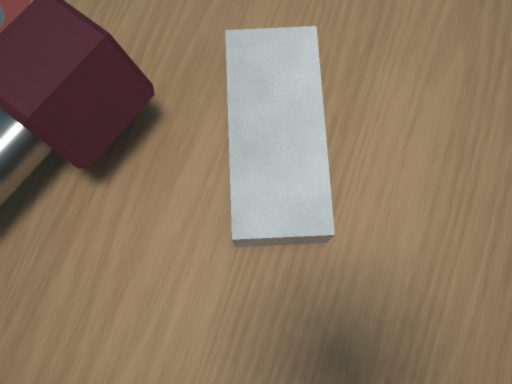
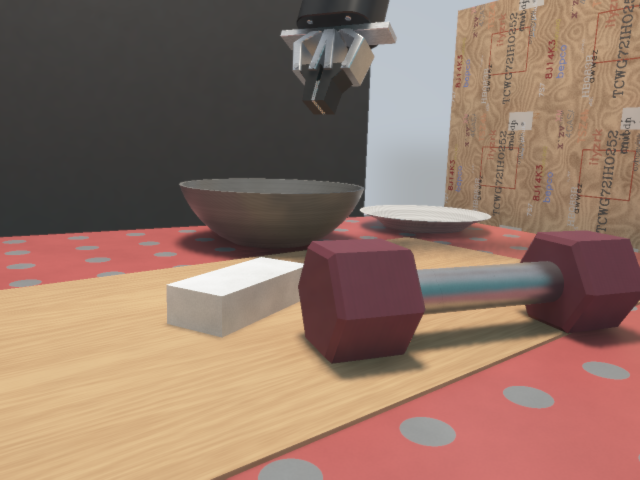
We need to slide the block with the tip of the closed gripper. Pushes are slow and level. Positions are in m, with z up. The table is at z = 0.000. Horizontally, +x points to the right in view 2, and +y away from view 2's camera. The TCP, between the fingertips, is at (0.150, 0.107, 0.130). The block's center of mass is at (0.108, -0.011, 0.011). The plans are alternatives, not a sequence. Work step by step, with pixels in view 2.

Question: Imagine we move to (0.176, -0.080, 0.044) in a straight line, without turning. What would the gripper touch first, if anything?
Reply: Path of the gripper's tip: (318, 107) to (366, 270)
Height above the table: 0.130 m to 0.044 m
After 0.177 m, a finger hits the dumbbell at (378, 239).
Answer: The dumbbell

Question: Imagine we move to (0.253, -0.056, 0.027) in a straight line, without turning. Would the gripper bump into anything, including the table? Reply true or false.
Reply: Path of the gripper's tip: (318, 107) to (507, 294)
Height above the table: 0.130 m to 0.027 m
After 0.191 m, a finger hits the dumbbell at (493, 266).
Answer: true

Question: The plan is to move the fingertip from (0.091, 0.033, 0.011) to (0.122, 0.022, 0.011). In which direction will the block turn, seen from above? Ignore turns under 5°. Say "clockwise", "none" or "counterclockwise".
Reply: Center of mass: (244, 291)
Path: (228, 274) to (271, 279)
Looking along the push, its line passes 0.035 m left of the center of mass.
Pushing on the left turns it clockwise.
Answer: clockwise

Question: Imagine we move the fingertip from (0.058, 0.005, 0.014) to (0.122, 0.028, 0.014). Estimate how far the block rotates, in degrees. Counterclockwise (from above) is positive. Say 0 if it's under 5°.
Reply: Center of mass: (244, 291)
Path: (170, 278) to (272, 273)
Looking along the push, its line passes 0.032 m left of the center of mass.
Pushing on the left turns it clockwise.
Answer: -23

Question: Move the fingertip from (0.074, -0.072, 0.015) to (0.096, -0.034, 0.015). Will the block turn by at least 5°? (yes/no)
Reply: Center of mass: (244, 291)
Path: (159, 315) to (217, 295)
The line of the push goes through the center of mass.
That leaves almost no lever to turn it.
Answer: no
